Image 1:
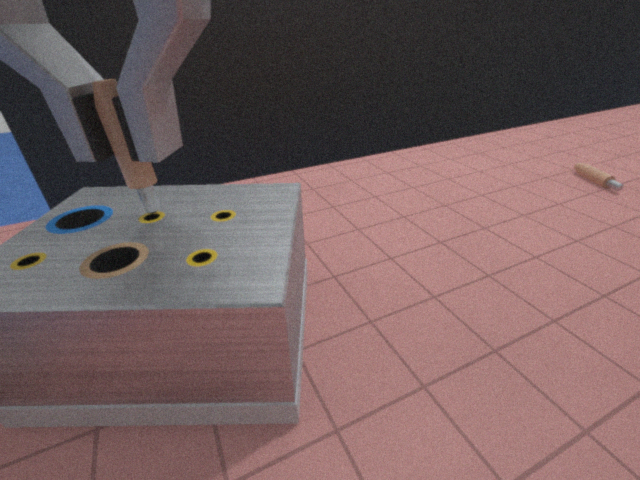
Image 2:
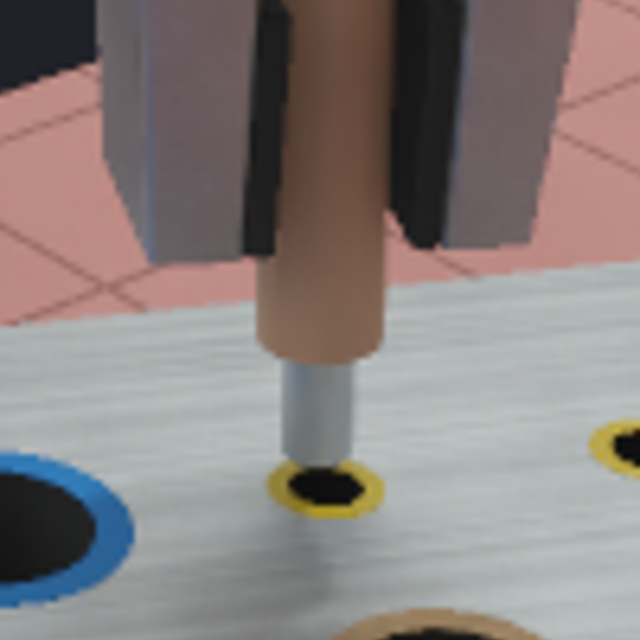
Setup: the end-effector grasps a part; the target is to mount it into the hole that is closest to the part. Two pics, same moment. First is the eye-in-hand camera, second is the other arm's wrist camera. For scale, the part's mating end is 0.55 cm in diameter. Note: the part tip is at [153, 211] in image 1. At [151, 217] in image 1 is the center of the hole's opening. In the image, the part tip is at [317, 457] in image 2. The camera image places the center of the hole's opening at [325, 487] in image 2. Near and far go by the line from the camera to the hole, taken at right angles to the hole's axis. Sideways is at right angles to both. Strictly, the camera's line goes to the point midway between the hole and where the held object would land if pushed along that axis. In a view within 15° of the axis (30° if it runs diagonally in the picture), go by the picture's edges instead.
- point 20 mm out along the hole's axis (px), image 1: [134, 165]
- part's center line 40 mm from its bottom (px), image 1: [109, 96]
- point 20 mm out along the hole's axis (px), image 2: [346, 257]
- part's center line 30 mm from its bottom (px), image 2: [324, 106]
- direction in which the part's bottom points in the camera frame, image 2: [0.03, 0.87, 0.49]
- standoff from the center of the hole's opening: 1.3 mm
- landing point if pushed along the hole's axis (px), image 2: [315, 472]
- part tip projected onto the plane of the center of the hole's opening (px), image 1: [154, 214]

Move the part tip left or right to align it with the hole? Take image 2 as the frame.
right

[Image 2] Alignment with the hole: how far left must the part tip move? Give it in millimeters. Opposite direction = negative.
-0.9

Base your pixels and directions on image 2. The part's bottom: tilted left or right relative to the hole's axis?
right

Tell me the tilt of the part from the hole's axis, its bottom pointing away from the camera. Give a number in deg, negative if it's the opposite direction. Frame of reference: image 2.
1

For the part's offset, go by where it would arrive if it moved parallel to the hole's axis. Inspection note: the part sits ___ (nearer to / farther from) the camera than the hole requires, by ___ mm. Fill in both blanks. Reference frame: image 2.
Farther from, 2.0 mm

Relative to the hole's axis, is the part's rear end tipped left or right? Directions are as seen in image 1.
left

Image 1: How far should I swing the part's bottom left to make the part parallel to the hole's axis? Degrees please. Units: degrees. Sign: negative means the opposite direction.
2
